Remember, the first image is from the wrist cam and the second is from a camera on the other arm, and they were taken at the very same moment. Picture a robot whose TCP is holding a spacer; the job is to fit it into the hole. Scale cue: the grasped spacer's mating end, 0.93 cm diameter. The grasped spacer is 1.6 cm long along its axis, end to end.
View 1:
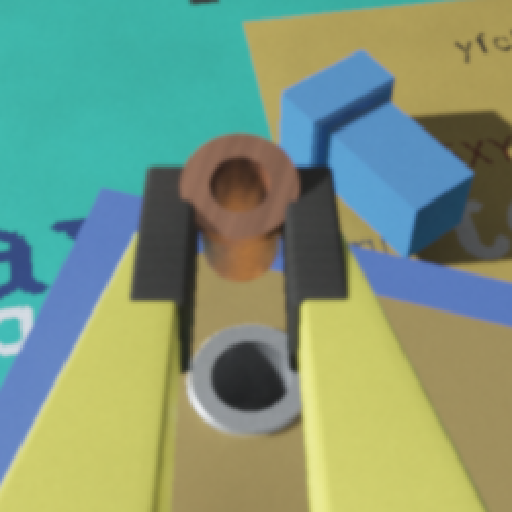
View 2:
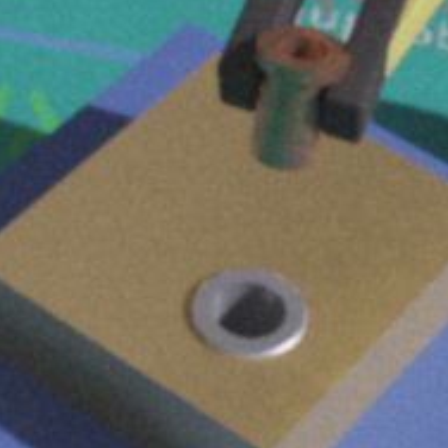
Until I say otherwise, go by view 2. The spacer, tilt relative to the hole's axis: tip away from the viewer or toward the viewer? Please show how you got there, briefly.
If it were straight, the spacer would be seen about 47° from end-on
It's seen about 59° from end-on
Its rear end leans 59 - 47 = 12° away from the viewer, so its tip points toward the viewer
Answer: toward
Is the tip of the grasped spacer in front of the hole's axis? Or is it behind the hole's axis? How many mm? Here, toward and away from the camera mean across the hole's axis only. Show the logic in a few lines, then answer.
View 2: tip at (282, 152), hole at (249, 310)
View 1: tip at (240, 245), hole at (250, 375)
Let g be the gap along the axis, d the offset away from view 2's camera, and s the offset to the right in view 2
s ≈ 1.8 mm
In view 2 it looks 22.3 mm out along the axis: 0.65 g + 0.76 d = 22.3
In view 1 it looks 15.4 mm out along the axis: 0.49 g - 0.84 d - 0.24 s = 15.4
Solving: g = 33.5 mm, d = 0.7 mm
Answer: behind, 0.7 mm
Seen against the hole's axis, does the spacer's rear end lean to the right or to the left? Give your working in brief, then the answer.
Tip at (282, 152)
10 mm back along its center line: (295, 88)
If it were straight, that would be at (289, 97)
The difference has a component of 4.6 px to the right
At about 7.4 px/mm, that's 4.6 / 7.4 = 0.6 mm
Its rear end leans asin(0.6 / 10) = 3° that way, so its tip points to the left
Answer: right
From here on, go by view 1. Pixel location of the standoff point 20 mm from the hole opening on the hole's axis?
(252, 298)
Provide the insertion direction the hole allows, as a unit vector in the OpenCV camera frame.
[-0.06, 0.65, 0.76]
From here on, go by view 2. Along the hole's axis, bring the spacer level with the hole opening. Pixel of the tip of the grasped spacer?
(261, 307)
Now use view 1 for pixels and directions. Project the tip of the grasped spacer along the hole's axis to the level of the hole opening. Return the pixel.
(240, 383)
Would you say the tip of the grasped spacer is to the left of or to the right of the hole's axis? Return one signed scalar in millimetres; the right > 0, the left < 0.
-1.5
